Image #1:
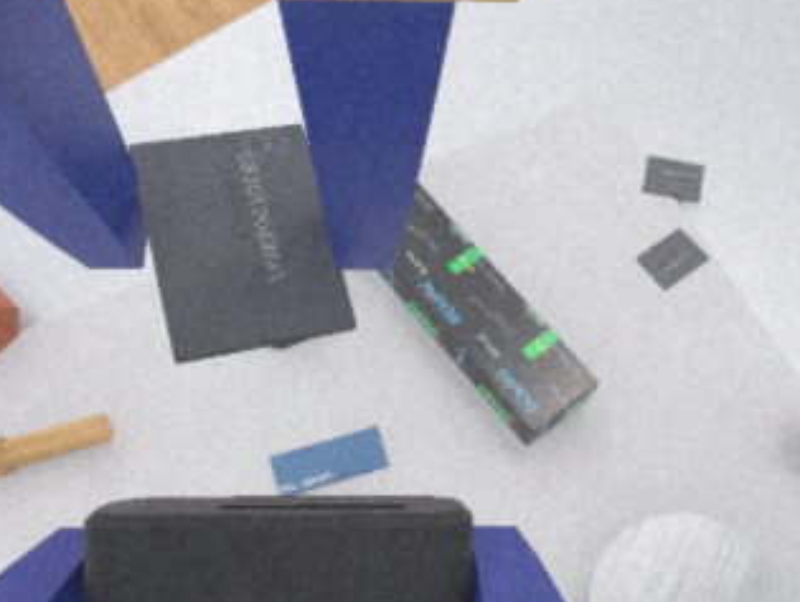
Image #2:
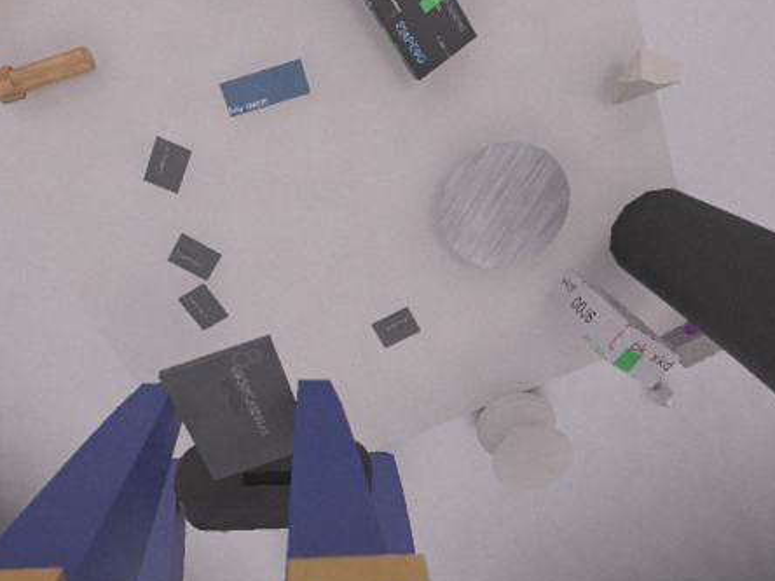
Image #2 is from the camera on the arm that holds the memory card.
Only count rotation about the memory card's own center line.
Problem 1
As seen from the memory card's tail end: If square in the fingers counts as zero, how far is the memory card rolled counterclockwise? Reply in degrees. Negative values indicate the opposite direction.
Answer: 9
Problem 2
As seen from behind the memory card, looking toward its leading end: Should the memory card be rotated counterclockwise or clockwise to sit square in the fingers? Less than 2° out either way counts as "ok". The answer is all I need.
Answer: Clockwise
